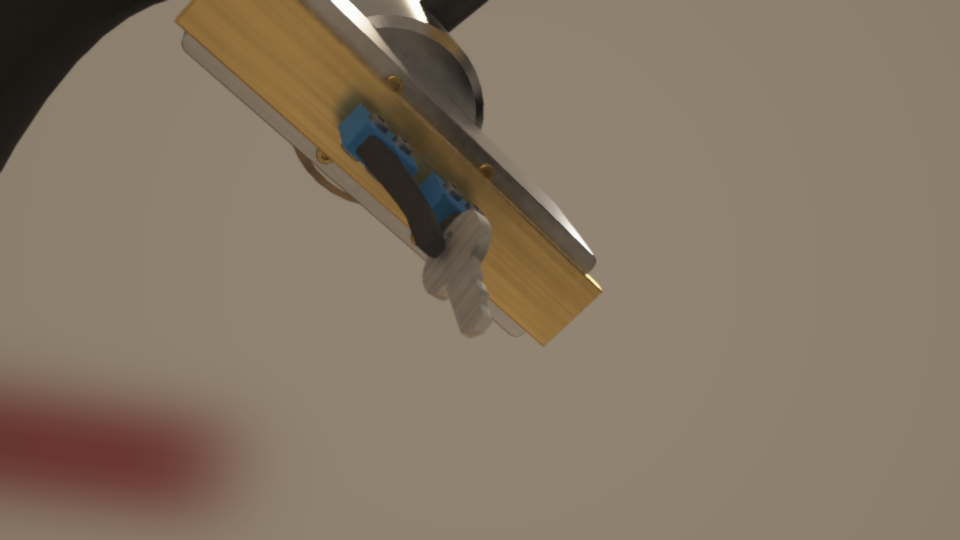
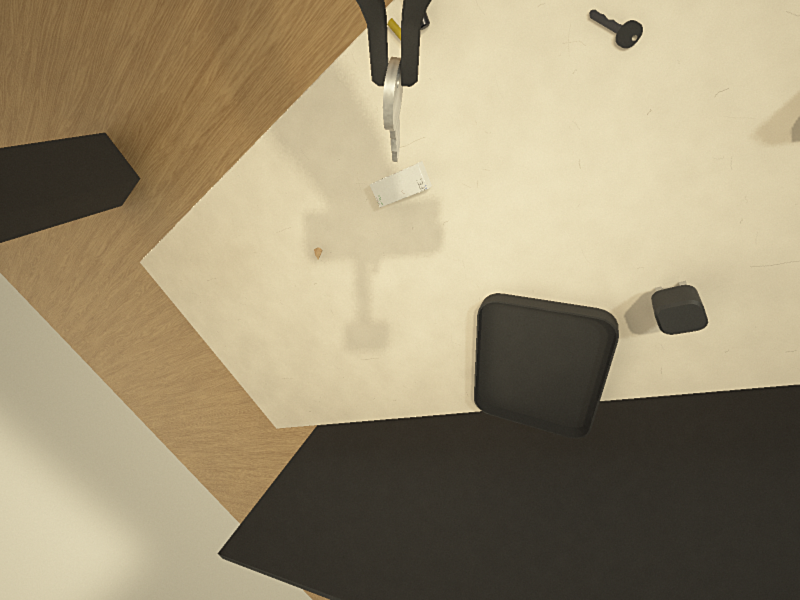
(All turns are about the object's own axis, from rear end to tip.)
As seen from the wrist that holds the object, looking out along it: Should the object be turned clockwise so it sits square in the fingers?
No
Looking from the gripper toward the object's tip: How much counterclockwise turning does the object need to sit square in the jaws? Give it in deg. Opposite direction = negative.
9
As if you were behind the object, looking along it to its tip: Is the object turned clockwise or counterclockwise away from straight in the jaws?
Clockwise
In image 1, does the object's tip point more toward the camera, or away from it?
Toward
